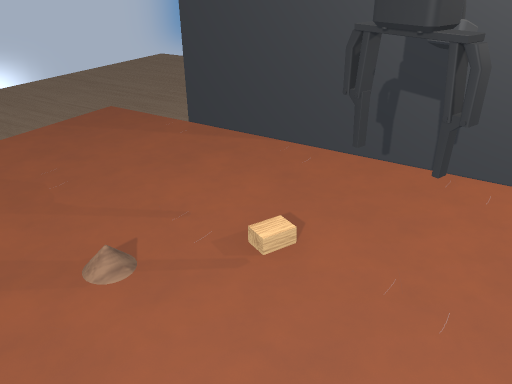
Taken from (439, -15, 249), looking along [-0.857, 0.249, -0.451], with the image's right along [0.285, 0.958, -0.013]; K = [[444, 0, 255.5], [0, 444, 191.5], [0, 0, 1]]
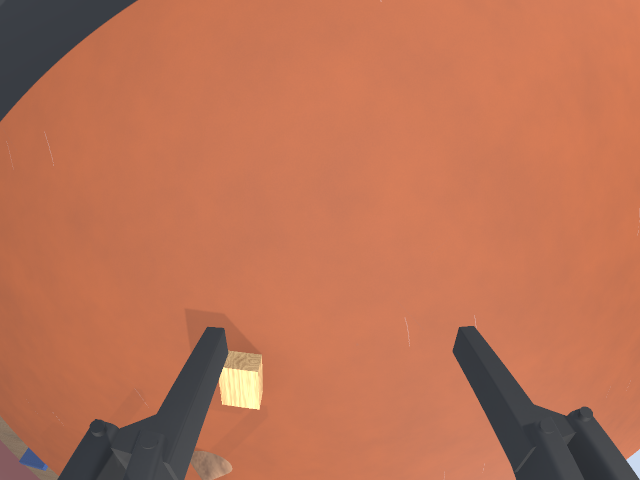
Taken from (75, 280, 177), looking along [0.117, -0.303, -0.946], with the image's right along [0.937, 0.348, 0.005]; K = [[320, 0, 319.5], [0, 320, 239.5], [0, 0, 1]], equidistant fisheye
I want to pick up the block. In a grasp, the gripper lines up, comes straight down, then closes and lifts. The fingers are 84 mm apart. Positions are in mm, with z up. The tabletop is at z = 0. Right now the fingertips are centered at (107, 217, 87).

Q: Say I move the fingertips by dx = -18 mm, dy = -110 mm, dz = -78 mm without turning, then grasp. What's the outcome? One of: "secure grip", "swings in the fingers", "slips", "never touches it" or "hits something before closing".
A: secure grip

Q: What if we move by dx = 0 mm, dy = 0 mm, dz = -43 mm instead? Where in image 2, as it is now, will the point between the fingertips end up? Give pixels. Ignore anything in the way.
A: (337, 288)

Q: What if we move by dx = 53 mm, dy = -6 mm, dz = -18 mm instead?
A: (441, 357)
